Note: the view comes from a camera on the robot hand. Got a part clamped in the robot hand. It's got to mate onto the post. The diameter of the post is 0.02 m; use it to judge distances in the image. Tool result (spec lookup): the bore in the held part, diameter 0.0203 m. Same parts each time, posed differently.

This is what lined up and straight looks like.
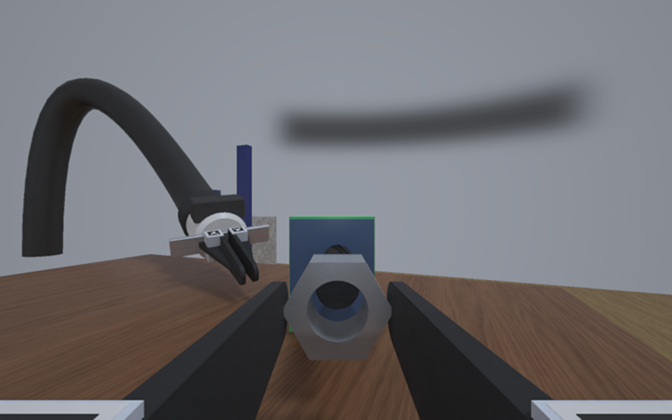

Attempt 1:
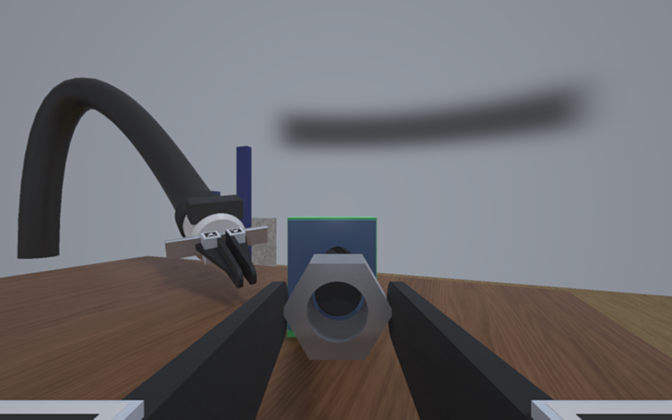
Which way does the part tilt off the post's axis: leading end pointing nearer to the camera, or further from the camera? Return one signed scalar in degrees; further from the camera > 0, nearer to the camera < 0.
-2

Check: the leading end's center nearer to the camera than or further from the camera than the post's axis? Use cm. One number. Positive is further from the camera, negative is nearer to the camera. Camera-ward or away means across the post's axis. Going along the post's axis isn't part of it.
-0.01

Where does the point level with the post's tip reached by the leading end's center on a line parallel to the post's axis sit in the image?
(338, 292)

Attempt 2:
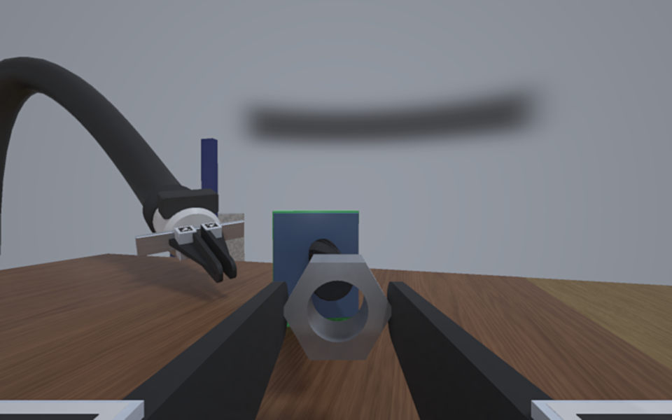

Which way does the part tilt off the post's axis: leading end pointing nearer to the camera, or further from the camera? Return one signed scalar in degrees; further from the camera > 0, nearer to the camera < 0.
3

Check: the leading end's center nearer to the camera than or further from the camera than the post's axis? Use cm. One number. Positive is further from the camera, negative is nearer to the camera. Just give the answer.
0.34

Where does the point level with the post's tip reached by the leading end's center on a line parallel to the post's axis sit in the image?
(334, 286)

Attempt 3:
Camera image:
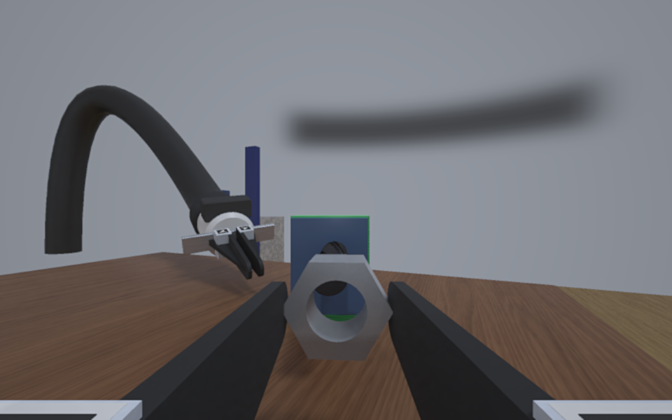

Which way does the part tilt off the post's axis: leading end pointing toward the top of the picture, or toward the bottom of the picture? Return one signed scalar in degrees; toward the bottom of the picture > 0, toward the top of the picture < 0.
0

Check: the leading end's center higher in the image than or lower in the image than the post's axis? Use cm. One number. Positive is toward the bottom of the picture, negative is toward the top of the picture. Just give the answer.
0.04

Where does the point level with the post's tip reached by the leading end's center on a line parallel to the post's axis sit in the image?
(340, 277)
